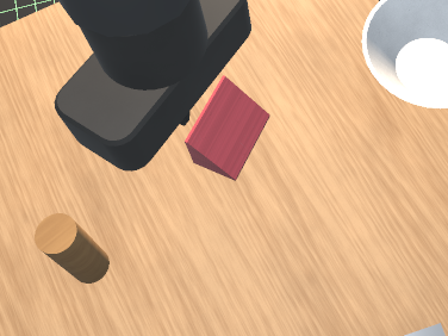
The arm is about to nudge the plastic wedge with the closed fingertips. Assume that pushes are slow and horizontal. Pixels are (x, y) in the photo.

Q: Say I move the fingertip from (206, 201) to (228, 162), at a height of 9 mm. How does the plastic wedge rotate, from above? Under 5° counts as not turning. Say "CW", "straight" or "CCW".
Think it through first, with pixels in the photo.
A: In the photo, it goes mostly up.
The center of mass is at (224, 129).
The push's line passes right of the center of mass.
Pushing up, right of the center of mass, turns it counterclockwise.
Answer: CCW
